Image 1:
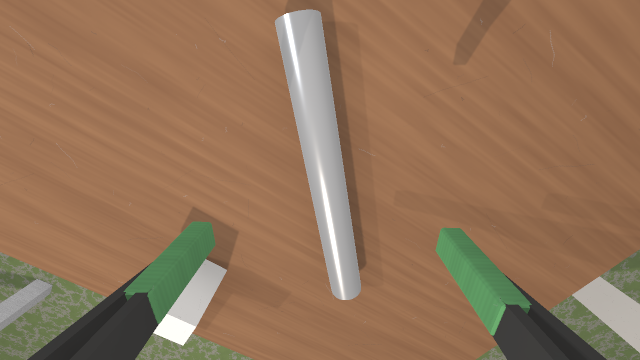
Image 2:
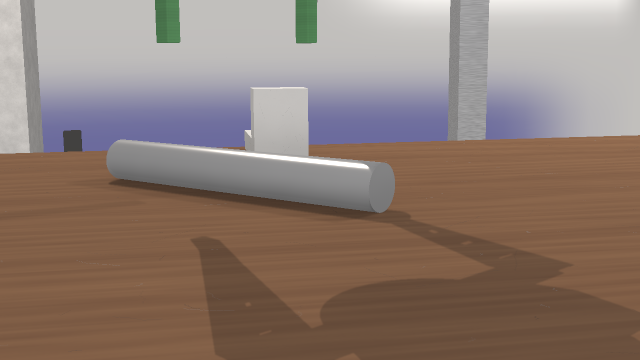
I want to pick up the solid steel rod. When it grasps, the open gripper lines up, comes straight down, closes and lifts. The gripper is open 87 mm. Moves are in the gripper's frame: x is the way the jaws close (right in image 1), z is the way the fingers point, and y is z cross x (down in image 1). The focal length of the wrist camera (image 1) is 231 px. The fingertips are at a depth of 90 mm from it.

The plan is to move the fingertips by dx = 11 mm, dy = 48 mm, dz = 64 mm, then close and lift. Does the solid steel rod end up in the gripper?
No.
